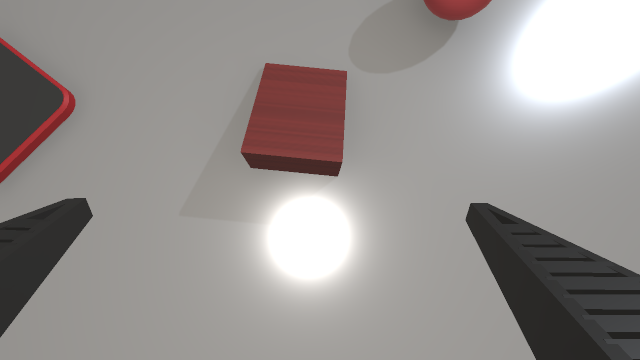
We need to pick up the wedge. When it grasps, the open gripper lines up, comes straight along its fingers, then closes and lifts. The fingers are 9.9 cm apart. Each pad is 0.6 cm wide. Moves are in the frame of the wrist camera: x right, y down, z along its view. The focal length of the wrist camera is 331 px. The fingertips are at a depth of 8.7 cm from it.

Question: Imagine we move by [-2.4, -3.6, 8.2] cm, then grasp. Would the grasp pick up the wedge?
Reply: Yes.

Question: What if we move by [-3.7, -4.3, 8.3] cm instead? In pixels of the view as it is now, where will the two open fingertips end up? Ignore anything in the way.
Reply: [130, 109] and [324, 113]

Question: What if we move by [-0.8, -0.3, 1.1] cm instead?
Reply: [90, 192] and [425, 196]

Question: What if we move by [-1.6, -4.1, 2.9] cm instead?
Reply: [100, 81] and [384, 87]

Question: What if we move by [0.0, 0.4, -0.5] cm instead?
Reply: [75, 224] and [476, 228]

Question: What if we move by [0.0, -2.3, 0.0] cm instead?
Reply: [89, 117] and [467, 123]

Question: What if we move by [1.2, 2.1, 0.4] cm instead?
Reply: [143, 284] and [505, 286]
